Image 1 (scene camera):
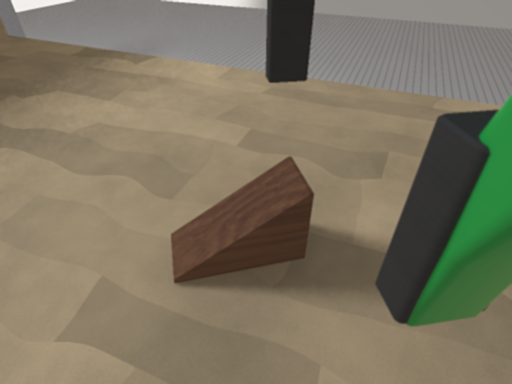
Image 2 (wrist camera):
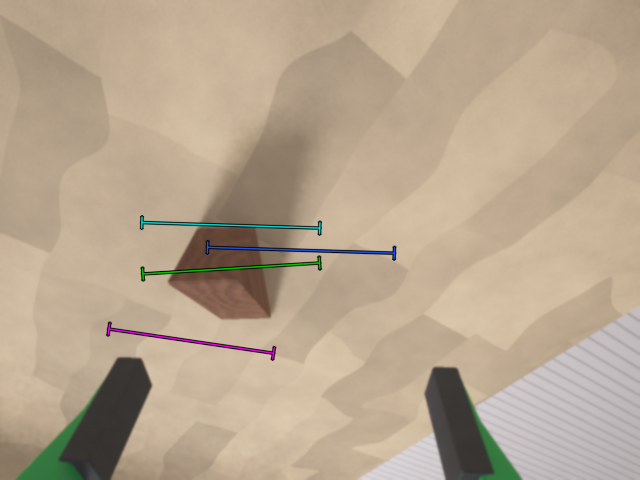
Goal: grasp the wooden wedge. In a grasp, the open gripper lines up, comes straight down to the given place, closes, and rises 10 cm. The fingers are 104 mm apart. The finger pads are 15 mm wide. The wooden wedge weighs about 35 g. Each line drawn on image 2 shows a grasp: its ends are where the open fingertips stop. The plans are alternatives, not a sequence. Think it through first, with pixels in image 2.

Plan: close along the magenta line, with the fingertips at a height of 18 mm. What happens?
Open fingertips: [108, 329] and [273, 353]
Way in: clear.
Between the pads: nothing. They close 15 mm short of it.
Answer: The fingers miss it, and close on air.

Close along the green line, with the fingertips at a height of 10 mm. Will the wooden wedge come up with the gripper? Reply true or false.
Open fingertips: [142, 273] and [319, 262]
Way in: clear.
The fingers overlap it by 28 mm from their tips.
Width at the pads: 33 mm
Once gripped, the pads press on it head-on.
Weight: about 35 g
Center of mass: [228, 279], 3 mm horizontally from the middle of where it's gripped
The pads can hold that.
Answer: true
